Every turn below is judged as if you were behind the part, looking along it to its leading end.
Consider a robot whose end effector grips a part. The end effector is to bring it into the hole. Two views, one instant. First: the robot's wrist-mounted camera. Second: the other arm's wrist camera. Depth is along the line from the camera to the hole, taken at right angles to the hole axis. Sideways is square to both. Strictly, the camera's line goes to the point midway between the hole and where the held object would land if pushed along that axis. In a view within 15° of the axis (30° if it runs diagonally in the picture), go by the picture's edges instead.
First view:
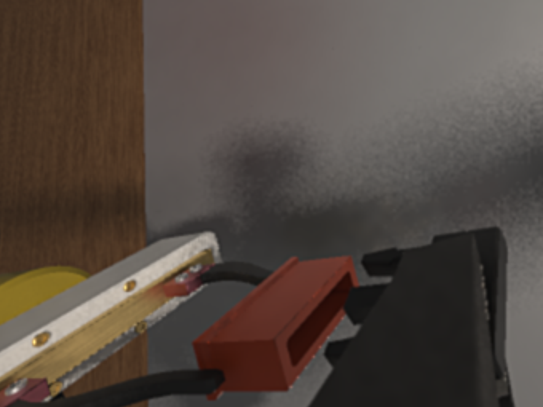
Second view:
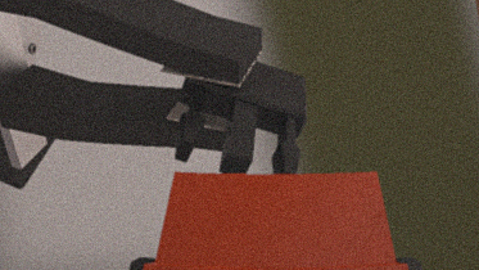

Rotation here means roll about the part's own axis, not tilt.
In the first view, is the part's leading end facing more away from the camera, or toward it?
away

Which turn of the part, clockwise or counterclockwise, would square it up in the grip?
clockwise
